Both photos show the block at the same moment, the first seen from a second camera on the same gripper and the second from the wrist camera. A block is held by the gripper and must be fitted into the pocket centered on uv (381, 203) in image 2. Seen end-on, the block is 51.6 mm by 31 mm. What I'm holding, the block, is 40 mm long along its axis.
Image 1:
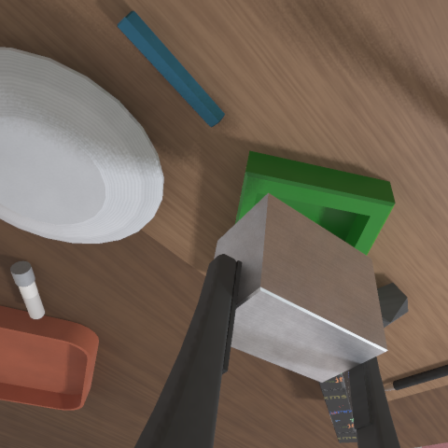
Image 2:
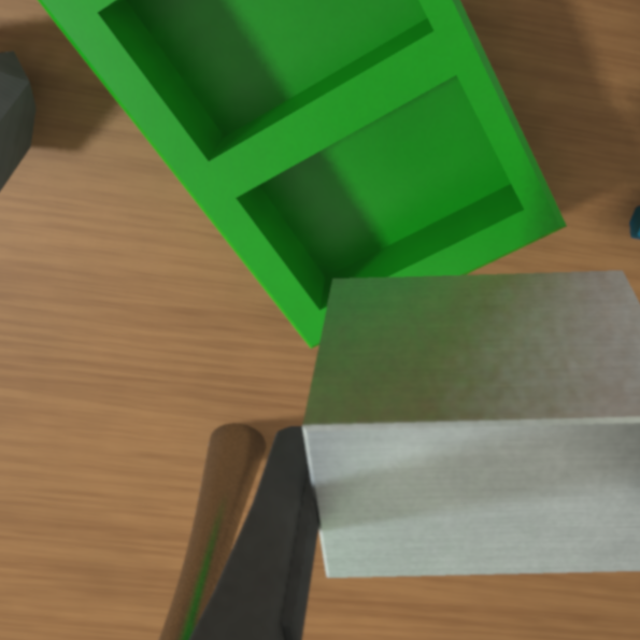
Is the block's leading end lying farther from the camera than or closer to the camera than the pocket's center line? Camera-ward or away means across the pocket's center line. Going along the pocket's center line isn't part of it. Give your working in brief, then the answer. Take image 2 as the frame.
Image 2: leading end at x=475, y=344, pocket at x=381, y=203
Image 1: leading end at x=296, y=249, pocket at x=305, y=230
Let g be the gap along the axis, d the offset away from image 2's camera, and s the offset to the right in image 2
s ≈ 17.1 mm
In image 2 it looks 25.6 mm out along the axis: 0.41 g + 0.91 d - 0.12 s = 25.6
In image 1 it looks 7.3 mm out along the axis: 0.69 g - 0.56 d - 0.46 s = 7.3
Solving: g = 34.2 mm, d = 15.0 mm
=> farther
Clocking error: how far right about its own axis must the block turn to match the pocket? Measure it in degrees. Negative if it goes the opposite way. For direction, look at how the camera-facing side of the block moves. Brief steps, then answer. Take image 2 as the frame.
Across its leading end, its midline runs from x=343, y=347 to x=608, y=340
Matched to the pocket, that would run from x=362, y=393 to x=600, y=289
So it's rolled about 27° right
=> -27
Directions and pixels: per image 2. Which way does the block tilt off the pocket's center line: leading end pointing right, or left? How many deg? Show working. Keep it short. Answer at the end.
Leading end at x=475, y=344
30 mm back along its center line: x=489, y=455
If it were straight, that would be at x=495, y=457
The difference has a component of 5.0 px left
At about 6.49 px/mm, that's 5.0 / 6.49 = 0.8 mm
Its tail end leans asin(0.8 / 30) = 2° that way, so its leading end points right
=> 2 deg right
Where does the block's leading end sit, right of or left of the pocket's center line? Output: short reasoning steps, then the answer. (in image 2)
Leading end at x=475, y=344, pocket at x=381, y=203
Gap along the axis ≈ 34.2 mm
Pushed straight in, it lands at x=461, y=258
Its miss has a component of 75.5 px right
Scale that way ≈ 4.41 px/mm
Offset = 75.5 / 4.41 = 17.1 mm
=> right
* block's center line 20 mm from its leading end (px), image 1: x=296, y=291
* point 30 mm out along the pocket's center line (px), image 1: x=305, y=278
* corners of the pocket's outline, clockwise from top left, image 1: x=257, y=192, x=370, y=216, x=347, y=262, x=245, y=243
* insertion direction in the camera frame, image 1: [0.01, -0.68, 0.73]
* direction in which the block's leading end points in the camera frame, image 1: [0.00, -0.70, 0.72]
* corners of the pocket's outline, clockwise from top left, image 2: x=235, y=197, x=456, y=74, x=524, y=209, x=319, y=310
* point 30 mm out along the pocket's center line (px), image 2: x=378, y=270
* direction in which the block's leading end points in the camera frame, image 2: [0.00, -0.53, 0.85]
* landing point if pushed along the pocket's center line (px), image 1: x=297, y=193
